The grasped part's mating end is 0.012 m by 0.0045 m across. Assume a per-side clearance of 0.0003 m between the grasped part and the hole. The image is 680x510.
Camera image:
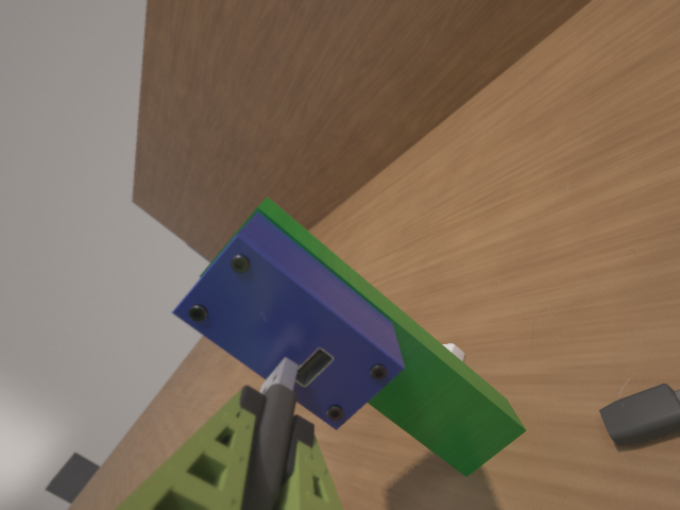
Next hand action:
Swing the grasped part's back end 2 deg closer to the camera, pivoting on its tip. Twist it 5 deg clockwise, as seen from its back end. Shift the grasped part 8.6 mm right and 1.5 mm closer to the camera. Then guide it straight in.
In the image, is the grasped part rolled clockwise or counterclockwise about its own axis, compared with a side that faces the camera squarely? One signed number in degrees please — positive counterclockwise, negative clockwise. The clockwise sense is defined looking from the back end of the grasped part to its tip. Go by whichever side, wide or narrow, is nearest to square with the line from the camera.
-21
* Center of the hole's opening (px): (312, 367)
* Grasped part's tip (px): (280, 374)
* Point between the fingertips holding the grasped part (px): (266, 422)
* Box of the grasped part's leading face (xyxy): [261, 356, 299, 392]
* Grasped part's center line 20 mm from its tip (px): (264, 430)
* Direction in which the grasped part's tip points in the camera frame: [0.03, -0.35, 0.94]
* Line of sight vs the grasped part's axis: 39 deg
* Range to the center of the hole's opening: 11.6 cm
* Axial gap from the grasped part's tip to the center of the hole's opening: 3.4 mm
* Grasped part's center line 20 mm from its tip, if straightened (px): (268, 428)
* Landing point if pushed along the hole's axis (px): (281, 367)
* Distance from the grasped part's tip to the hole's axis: 8.7 mm
